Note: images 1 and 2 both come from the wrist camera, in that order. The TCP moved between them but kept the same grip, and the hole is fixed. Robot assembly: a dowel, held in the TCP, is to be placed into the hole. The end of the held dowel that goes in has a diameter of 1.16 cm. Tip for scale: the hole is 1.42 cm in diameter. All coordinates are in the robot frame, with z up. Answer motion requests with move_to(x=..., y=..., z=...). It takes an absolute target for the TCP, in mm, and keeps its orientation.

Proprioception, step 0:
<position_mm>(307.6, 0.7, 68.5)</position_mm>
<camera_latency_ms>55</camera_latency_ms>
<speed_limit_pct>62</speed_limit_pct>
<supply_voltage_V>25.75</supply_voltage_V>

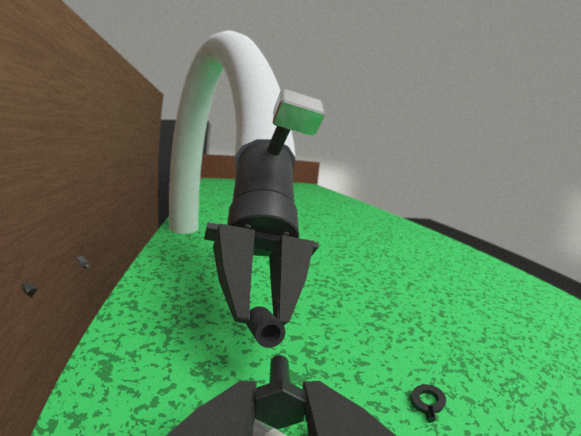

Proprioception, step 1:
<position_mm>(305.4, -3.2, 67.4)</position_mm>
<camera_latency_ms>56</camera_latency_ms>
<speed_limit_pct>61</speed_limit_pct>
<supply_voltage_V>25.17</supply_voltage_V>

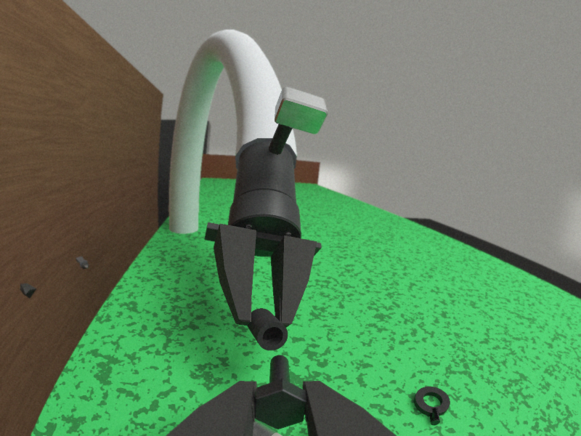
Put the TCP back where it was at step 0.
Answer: move_to(x=307.6, y=0.7, z=68.5)
